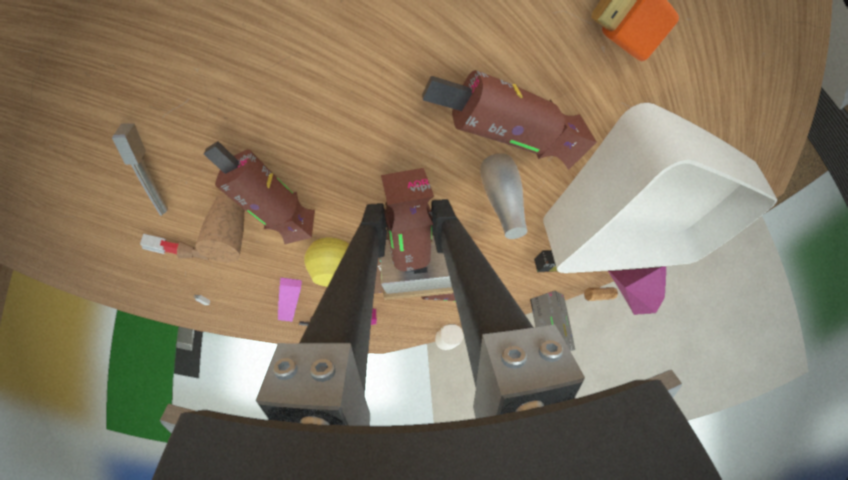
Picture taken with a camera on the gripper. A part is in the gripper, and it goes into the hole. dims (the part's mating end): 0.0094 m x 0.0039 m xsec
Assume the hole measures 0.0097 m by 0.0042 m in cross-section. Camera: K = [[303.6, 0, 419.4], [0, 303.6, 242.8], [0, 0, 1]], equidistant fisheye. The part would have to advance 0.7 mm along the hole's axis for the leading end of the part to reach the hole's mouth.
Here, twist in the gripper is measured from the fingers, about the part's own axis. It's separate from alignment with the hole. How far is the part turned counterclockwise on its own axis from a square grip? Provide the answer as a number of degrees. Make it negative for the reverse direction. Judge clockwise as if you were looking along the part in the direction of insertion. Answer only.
+9
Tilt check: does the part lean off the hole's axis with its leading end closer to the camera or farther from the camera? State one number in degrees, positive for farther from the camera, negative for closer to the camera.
-6
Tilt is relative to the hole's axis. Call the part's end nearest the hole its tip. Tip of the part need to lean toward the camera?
No
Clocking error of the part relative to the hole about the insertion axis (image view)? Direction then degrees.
CCW 9 deg
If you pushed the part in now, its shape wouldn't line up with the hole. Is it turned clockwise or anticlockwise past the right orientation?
It's turned anticlockwise past it.
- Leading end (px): (411, 269)
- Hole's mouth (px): (420, 270)
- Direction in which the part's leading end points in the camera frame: [0.01, 0.57, 0.82]
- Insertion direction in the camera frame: [0.09, 0.46, 0.88]
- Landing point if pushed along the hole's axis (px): (411, 269)
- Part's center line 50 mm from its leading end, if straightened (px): (401, 232)
